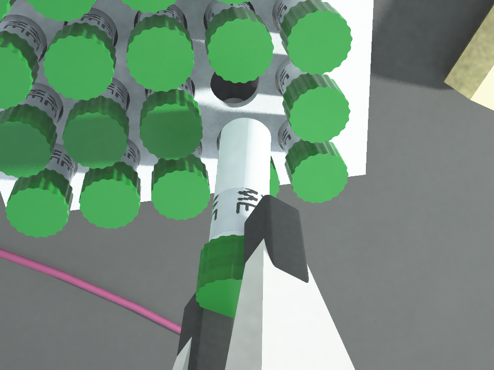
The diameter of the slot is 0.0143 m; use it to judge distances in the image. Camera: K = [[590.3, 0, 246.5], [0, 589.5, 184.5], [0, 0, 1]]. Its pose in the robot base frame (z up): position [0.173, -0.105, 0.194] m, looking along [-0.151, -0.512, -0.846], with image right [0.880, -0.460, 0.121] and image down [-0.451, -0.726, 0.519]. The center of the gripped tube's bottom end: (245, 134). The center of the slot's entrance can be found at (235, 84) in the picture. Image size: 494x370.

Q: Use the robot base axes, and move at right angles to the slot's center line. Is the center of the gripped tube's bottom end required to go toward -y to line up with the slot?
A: No

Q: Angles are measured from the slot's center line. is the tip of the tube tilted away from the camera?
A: no

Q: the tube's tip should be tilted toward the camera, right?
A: no

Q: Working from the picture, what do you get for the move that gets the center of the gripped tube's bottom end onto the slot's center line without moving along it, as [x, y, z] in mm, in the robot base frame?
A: [1.2, 1.8, 0.0]

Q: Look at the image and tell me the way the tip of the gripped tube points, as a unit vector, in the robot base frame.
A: [0.29, 0.20, -0.94]

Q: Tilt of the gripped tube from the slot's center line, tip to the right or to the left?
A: Right

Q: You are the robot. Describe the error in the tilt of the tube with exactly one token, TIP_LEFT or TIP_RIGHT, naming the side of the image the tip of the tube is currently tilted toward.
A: TIP_RIGHT

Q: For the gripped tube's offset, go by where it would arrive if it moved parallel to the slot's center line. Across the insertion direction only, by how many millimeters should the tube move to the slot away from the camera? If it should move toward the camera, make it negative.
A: -2.1 mm

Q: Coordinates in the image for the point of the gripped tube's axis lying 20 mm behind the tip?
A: (241, 196)

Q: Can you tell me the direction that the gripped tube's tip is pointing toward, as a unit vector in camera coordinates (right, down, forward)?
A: [0.05, -0.76, 0.65]

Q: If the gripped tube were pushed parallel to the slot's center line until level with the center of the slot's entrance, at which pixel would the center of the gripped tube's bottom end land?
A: (234, 92)

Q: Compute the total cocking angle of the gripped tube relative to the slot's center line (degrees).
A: 20
